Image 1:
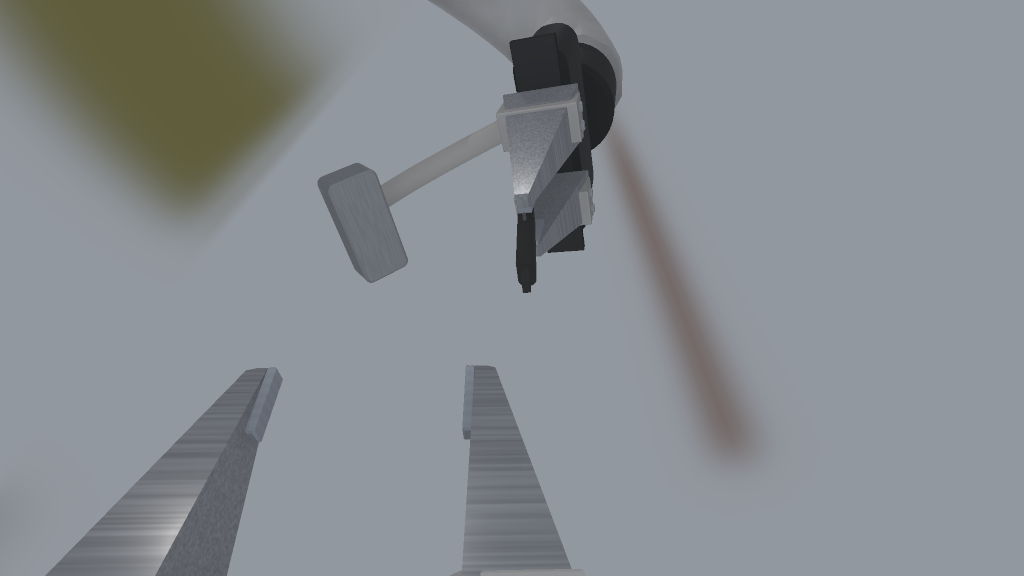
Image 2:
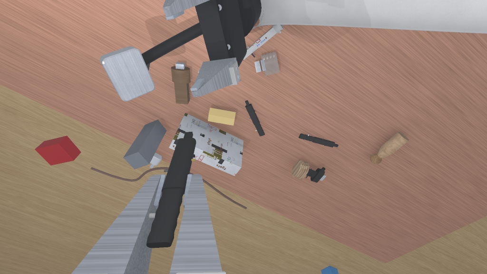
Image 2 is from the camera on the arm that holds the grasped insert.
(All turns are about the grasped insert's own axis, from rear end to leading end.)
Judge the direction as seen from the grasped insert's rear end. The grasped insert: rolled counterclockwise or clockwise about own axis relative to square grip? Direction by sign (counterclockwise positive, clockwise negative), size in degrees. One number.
4
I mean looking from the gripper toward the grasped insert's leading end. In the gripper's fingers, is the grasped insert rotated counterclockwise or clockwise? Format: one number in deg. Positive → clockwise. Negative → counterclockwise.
-4
